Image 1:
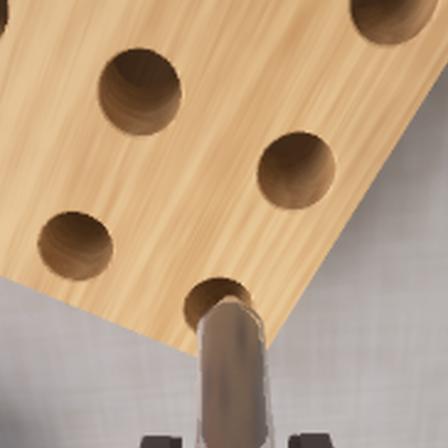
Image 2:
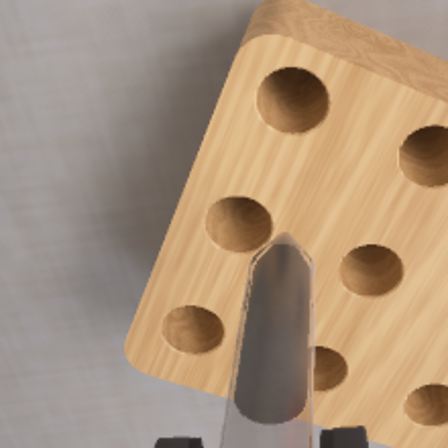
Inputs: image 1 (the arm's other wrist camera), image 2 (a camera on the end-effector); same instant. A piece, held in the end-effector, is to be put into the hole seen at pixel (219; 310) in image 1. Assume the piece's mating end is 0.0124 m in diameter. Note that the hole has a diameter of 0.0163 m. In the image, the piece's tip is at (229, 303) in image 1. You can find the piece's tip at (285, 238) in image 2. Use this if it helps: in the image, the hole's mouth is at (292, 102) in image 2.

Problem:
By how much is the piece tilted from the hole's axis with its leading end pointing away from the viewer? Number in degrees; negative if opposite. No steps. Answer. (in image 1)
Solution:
+0.2
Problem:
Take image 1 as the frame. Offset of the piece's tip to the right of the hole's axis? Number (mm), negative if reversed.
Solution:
+2.3
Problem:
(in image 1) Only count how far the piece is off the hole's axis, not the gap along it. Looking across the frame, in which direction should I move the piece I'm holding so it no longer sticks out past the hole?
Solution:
To the left.
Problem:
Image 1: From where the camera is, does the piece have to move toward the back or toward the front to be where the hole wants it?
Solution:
back
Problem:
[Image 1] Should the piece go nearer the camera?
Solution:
No
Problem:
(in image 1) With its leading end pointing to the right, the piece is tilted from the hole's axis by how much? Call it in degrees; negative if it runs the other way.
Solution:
+1.1
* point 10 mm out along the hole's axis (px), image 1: (220, 332)
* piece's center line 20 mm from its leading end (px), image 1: (231, 358)
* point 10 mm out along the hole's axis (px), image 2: (289, 120)
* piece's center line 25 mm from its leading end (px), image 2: (277, 321)
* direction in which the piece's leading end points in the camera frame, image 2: [-0.05, -0.43, 0.90]
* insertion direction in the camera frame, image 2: [-0.03, -0.43, 0.90]
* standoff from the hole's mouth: 28.7 mm
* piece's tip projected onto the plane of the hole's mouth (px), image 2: (293, 170)
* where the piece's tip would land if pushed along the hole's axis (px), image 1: (225, 239)
